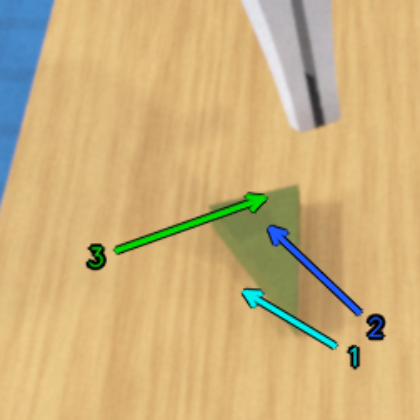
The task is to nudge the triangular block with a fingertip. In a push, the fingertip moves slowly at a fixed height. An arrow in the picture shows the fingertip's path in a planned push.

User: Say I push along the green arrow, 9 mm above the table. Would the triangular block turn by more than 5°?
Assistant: Yes.
